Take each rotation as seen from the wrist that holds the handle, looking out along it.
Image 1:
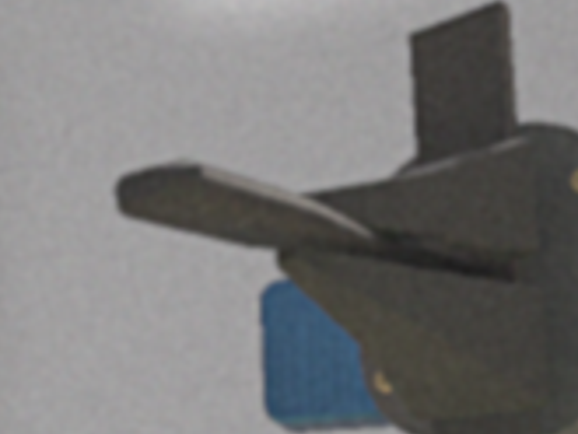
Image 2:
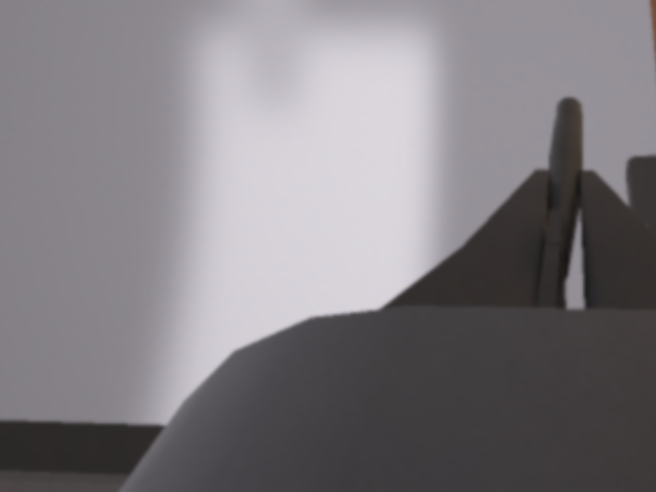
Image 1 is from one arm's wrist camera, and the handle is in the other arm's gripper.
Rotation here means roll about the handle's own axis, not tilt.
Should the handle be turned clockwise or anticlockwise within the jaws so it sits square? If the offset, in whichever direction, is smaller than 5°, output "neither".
neither
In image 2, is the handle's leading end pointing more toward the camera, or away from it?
away
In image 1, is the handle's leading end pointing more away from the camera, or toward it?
toward
